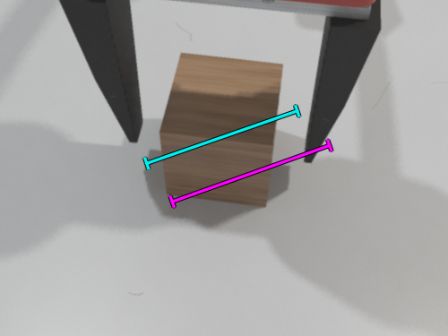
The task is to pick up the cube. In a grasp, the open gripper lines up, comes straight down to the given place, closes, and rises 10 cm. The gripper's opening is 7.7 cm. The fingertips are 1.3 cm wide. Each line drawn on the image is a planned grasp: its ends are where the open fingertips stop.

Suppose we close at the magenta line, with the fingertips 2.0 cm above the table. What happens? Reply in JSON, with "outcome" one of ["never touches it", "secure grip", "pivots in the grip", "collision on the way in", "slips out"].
{"outcome": "slips out"}
